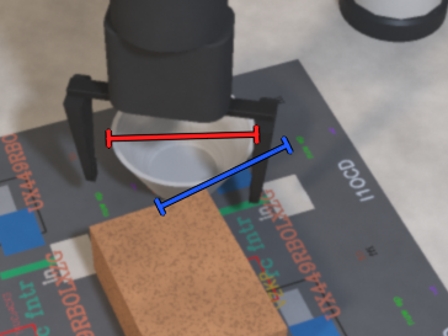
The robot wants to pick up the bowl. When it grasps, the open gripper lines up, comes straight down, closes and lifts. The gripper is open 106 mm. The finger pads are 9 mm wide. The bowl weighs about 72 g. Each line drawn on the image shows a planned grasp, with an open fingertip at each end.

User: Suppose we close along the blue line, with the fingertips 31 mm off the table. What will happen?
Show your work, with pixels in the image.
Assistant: Open fingertips: (159, 206) and (287, 145)
Way in: clear.
The fingers overlap it by 12 mm from their tips.
They meet a corner or a slope.
That's too steep for friction to hold.
Answer: It slips out as the fingers close.
